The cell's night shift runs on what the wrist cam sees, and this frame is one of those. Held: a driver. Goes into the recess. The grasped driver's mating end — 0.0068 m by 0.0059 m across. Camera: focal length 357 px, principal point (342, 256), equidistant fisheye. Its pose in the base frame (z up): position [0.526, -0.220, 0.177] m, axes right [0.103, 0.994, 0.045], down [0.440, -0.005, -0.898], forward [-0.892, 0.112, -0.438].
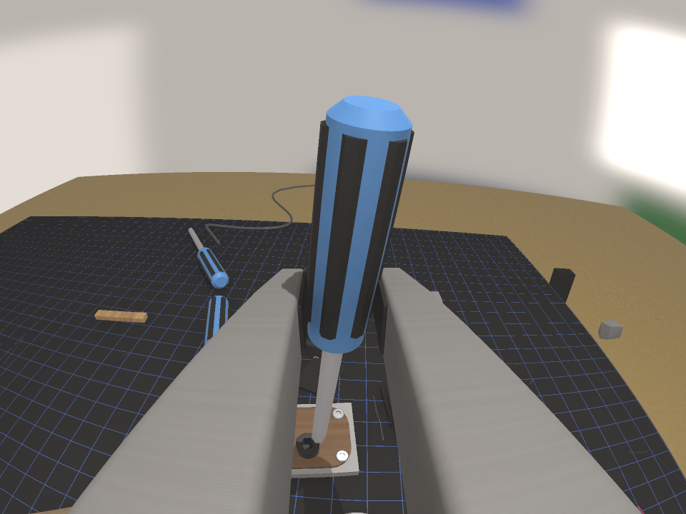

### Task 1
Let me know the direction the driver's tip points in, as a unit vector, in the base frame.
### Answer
[-0.22, -0.05, -0.97]

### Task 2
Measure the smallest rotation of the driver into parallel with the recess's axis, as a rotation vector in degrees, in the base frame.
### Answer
[3, 3, -1]

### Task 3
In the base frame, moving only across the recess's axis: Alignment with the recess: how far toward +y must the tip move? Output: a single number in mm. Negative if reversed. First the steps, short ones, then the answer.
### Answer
Move to the right ≈ -5.4 mm, along [0.04, 1.00, -0.01]
Move away from the viewer ≈ -0.1 mm, along [-0.96, 0.05, 0.27]
y: -5.4 × 1.0 + -0.1 × 0.05 = -5.4 mm
=> -5.4

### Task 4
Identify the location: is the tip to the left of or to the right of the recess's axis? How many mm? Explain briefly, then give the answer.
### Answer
Tip at (318, 437), recess at (307, 443)
Gap along the axis ≈ 8.6 mm
Pushed straight in, it lands at (318, 443)
Its miss has a component of 10.7 px to the right
Scale that way ≈ 1.96 px/mm
Offset = 10.7 / 1.96 = 5.5 mm
=> 5.5 mm right

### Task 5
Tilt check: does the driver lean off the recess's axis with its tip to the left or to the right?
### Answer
left

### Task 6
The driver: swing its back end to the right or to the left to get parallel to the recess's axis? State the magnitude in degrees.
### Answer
3° left
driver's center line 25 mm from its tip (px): (322, 416)
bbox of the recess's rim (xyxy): [301, 437, 314, 448]
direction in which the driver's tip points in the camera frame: [-0.12, 0.78, 0.62]
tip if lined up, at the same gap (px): (307, 437)
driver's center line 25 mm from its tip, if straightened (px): (319, 419)
